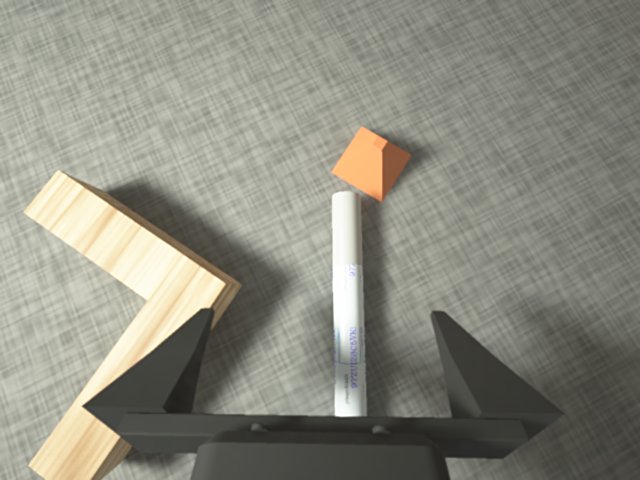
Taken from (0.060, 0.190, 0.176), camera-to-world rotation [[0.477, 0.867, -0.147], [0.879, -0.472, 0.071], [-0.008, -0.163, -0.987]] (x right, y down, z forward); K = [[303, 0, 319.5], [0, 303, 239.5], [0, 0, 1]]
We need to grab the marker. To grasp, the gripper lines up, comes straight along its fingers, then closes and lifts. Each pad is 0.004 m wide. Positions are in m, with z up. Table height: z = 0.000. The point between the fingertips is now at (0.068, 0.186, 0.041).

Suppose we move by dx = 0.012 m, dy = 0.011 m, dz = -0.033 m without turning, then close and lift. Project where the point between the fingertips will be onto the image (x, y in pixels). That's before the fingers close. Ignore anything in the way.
(351, 317)

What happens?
It's held firmly, and lifts cleanly.
